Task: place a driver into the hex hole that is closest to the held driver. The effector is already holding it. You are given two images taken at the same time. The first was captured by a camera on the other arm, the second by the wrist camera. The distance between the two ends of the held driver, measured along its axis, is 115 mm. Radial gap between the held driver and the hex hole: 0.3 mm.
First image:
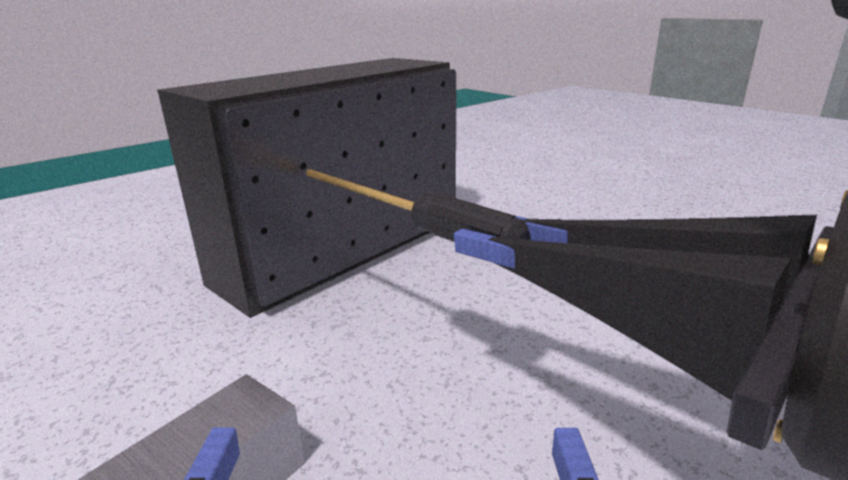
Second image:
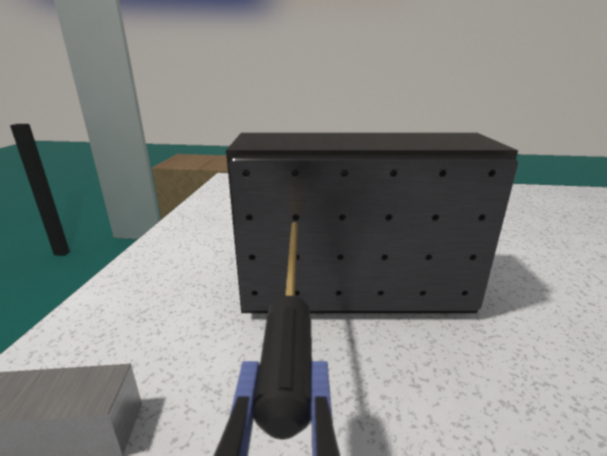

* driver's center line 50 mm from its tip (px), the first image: [384, 197]
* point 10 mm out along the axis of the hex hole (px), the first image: [316, 170]
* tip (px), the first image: [308, 172]
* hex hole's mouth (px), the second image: [295, 217]
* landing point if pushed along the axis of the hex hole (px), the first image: [303, 170]
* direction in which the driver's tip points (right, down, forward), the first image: [-0.73, -0.28, 0.62]
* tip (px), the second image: [294, 224]
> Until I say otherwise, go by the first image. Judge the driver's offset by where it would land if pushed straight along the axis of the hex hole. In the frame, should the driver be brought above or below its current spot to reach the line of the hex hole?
Above
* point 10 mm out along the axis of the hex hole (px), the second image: [295, 225]
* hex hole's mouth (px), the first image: [303, 166]
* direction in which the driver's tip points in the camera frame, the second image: [0.00, -0.43, 0.90]
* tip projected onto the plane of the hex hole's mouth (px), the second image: [294, 221]
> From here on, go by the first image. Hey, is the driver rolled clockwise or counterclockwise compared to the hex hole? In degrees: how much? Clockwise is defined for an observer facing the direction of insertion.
Can't tell exactly from this view: probably between 8 deg clockwise and 31 deg counterclockwise. I'd look again from closer, or from another side.
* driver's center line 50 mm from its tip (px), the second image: [291, 277]
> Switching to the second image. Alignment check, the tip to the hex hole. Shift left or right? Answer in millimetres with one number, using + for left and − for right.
-0.5
